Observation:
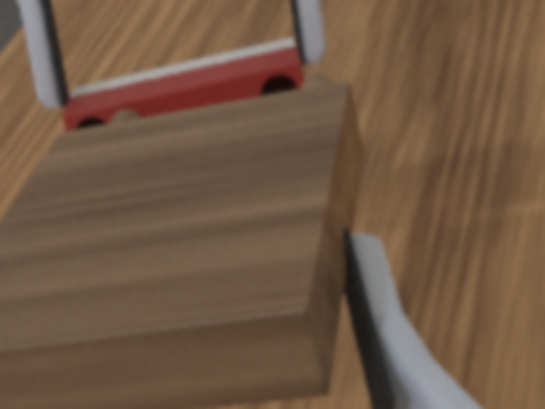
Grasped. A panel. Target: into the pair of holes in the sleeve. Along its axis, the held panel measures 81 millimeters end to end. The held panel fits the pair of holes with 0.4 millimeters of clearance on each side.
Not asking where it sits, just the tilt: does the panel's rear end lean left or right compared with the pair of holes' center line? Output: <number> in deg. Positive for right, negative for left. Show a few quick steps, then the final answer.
Leading end at [221, 106]
50 mm back along its center line: [163, 248]
If it were straight, that would be at [224, 193]
The difference has a component of 59.0 px left
At about 7.76 px/mm, that's 59.0 / 7.76 = 7.6 mm
Its rear end leans asin(7.6 / 50) = 9° that way, so its leading end points right
Answer: -9

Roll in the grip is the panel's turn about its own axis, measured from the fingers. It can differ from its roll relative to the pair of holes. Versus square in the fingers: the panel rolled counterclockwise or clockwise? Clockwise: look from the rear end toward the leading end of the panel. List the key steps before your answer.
Across its leading end, its midline runs from [113, 126] to [335, 85]
Square in the fingers, that would run from [109, 99] to [337, 114]
So it's rolled about 15° counterclockwise
Answer: counterclockwise

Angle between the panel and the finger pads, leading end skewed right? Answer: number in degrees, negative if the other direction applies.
12

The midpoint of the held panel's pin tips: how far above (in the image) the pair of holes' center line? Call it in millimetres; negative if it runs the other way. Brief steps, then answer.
Leading end at [221, 106], pair of holes at [185, 114]
Gap along the axis ≈ 5.9 mm
Pushed straight in, it lands at [221, 98]
Its miss has a component of 16.0 px up in the image
Scale that way ≈ 5.84 px/mm
Offset = 16.0 / 5.84 = 2.7 mm
Answer: 2.7

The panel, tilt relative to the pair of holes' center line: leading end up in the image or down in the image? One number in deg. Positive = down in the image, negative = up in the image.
-9

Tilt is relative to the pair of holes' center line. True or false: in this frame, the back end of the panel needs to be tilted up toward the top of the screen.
True

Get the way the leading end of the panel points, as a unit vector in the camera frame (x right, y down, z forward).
[0.22, -0.47, 0.85]
